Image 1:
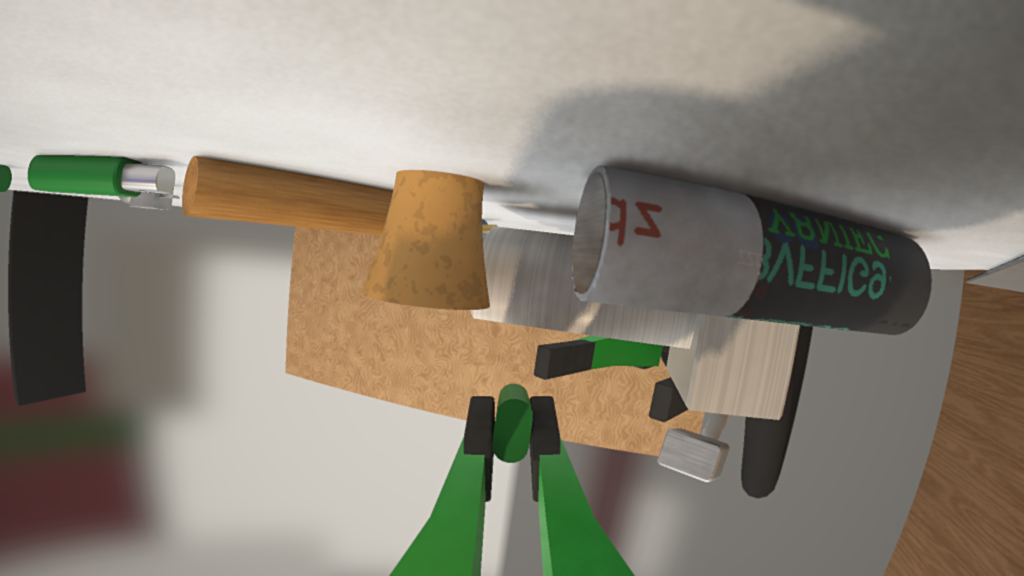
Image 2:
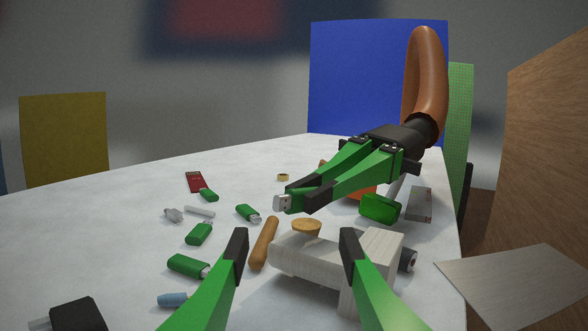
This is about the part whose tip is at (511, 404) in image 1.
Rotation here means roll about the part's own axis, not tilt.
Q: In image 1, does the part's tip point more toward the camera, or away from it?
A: Away

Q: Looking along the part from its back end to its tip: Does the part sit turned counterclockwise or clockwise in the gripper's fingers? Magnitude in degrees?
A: Clockwise, 7°

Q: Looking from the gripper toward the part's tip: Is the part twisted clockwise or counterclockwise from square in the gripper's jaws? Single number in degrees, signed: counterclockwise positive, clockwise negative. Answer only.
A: -7
